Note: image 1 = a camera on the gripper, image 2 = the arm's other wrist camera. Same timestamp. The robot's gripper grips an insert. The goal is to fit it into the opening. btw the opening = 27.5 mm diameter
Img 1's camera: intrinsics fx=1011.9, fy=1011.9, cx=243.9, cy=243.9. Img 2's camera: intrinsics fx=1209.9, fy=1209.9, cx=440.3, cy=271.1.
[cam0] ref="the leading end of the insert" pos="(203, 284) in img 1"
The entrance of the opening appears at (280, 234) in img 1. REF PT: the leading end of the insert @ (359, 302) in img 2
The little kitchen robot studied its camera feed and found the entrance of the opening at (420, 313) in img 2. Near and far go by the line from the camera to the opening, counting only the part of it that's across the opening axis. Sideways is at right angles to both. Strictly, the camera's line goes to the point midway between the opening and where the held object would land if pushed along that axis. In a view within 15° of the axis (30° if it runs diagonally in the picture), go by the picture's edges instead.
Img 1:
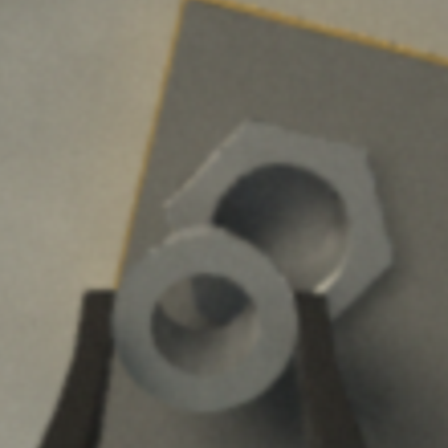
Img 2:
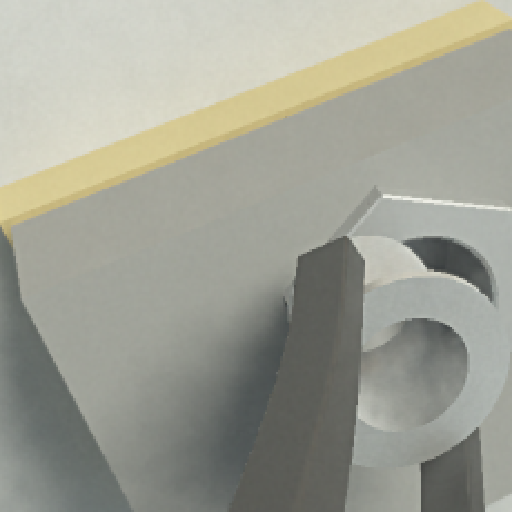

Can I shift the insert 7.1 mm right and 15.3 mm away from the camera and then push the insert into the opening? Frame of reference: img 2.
Yes. It's already straight, so go ahead.
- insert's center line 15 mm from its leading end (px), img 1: (204, 310)
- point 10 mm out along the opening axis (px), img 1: (284, 247)
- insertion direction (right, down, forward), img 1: [-0.03, -0.26, 0.97]
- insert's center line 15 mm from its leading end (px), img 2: (390, 348)
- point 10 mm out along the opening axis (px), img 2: (441, 340)
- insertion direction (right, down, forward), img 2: [-0.35, -0.42, 0.84]
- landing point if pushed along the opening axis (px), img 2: (341, 275)
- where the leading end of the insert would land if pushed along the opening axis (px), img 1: (204, 269)
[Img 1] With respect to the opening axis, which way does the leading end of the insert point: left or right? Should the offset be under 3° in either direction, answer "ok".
ok
